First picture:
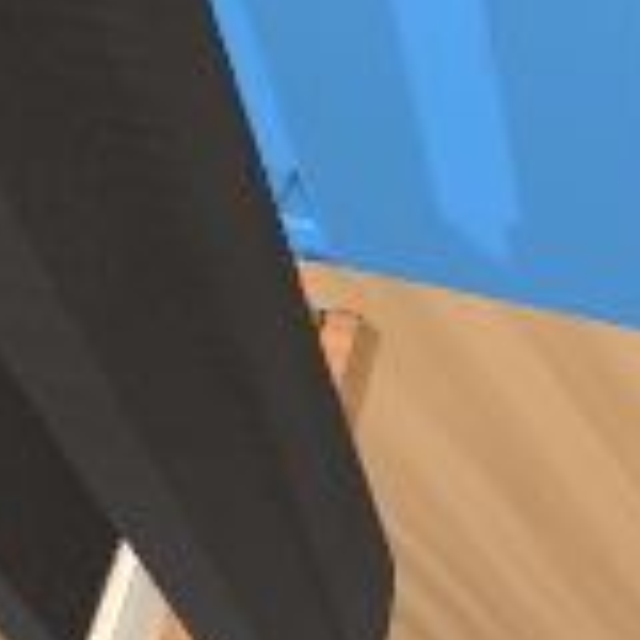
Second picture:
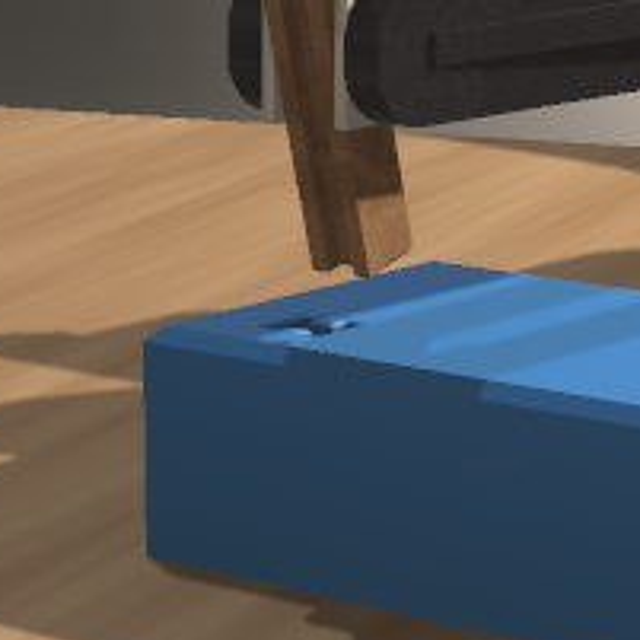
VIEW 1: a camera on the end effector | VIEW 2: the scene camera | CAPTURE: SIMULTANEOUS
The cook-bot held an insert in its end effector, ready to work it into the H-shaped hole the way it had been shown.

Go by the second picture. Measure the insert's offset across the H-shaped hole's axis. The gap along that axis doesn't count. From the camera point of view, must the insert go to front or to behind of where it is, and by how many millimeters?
To behind, 5.0 mm
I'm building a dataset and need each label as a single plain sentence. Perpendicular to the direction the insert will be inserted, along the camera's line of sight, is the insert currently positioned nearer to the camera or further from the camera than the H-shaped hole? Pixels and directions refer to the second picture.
It is positioned nearer to the camera.
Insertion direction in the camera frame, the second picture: [0.01, 0.93, 0.37]
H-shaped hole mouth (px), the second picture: [311, 325]
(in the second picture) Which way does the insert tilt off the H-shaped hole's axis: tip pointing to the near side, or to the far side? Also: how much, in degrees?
Far side, 11°
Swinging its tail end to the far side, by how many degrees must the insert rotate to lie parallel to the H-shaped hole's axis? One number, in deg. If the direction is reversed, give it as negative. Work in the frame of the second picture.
11
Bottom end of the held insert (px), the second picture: [363, 261]
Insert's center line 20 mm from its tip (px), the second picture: [329, 68]
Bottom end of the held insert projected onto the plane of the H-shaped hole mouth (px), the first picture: [352, 215]
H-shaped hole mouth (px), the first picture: [250, 191]
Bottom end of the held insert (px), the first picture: [319, 311]
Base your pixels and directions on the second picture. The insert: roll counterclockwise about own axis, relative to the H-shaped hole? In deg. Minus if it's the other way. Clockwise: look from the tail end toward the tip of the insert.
0
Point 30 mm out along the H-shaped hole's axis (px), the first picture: [107, 600]
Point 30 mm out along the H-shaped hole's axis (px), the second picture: [312, 22]
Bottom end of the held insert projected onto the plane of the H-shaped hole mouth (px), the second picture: [362, 335]
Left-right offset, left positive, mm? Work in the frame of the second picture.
-5.2 mm
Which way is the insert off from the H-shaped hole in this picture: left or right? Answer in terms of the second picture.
right
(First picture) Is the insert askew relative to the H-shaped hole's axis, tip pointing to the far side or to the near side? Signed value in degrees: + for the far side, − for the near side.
-15
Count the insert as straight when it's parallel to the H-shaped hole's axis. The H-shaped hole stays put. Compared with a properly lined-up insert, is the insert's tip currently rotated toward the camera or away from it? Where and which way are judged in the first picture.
The tip is rotated 15° toward the camera.
